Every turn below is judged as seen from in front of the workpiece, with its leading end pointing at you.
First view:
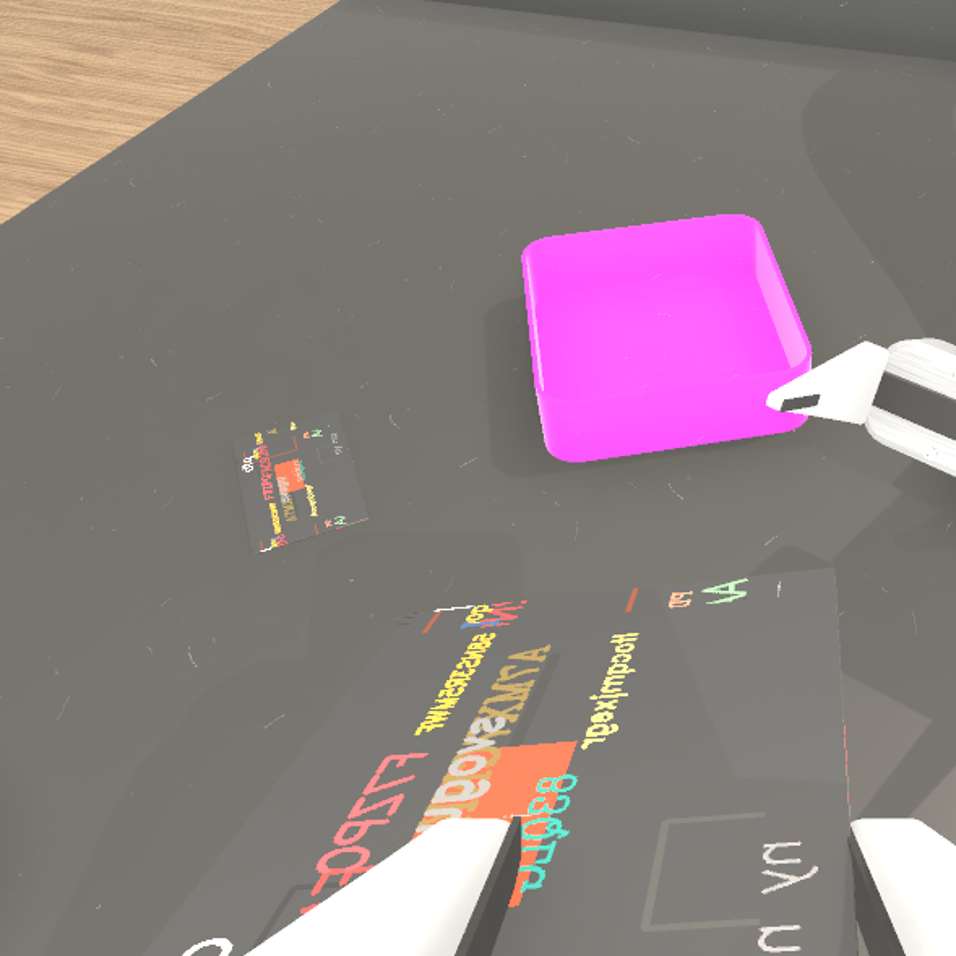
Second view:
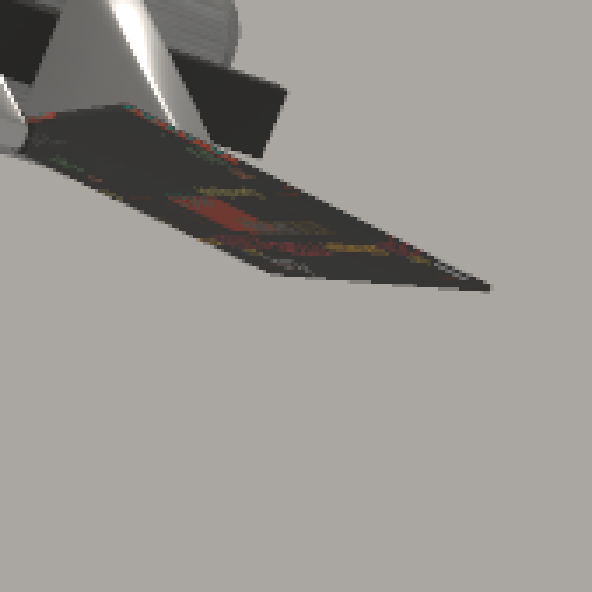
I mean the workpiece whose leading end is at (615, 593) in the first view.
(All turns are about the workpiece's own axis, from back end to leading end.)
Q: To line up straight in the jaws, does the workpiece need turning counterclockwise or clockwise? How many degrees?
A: counterclockwise, 9 degrees

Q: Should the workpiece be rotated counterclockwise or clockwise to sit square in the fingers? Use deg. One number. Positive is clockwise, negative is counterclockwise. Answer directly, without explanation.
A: -9

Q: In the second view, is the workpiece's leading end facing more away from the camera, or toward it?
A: toward
